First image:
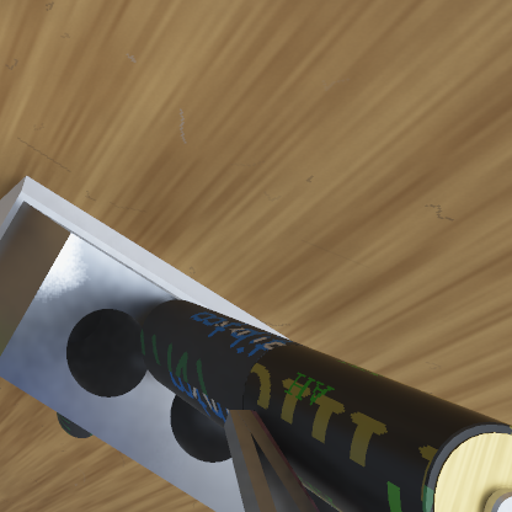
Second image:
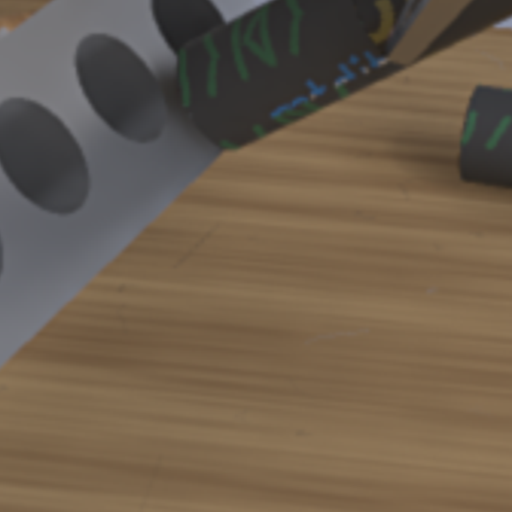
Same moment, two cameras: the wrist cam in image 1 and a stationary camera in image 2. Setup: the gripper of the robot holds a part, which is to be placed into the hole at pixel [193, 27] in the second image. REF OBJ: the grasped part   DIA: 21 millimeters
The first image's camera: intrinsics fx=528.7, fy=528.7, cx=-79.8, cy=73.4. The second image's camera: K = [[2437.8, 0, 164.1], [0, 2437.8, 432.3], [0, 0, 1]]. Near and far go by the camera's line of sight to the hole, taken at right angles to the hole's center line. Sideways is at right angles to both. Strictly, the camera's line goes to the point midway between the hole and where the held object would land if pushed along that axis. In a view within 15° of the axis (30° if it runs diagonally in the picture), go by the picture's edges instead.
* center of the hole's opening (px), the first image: [108, 352]
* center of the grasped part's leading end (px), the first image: [180, 344]
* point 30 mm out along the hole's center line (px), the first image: [169, 421]
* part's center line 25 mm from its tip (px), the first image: [249, 381]
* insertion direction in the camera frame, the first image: [-0.04, 0.08, 1.00]
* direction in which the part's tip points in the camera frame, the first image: [-0.08, 0.20, 0.98]
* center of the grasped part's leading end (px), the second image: [211, 97]
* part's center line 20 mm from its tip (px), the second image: [301, 51]
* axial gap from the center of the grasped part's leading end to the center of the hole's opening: 2.6 mm
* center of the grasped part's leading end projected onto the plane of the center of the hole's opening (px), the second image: [201, 104]
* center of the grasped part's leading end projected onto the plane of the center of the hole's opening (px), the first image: [174, 339]
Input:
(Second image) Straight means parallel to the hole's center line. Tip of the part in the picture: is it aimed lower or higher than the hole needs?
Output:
higher
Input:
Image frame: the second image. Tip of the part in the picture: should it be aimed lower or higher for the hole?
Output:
lower
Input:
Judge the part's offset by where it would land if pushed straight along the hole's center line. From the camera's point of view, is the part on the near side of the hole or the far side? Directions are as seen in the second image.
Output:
The near side.
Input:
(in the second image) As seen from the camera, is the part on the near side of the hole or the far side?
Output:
near
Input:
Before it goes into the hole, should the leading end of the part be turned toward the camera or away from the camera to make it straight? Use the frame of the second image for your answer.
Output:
away
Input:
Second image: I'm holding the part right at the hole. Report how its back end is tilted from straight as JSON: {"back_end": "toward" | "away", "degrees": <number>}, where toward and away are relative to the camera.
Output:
{"back_end": "away", "degrees": 2}
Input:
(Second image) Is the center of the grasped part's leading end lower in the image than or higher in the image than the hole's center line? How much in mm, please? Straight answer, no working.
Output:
12.1 mm lower
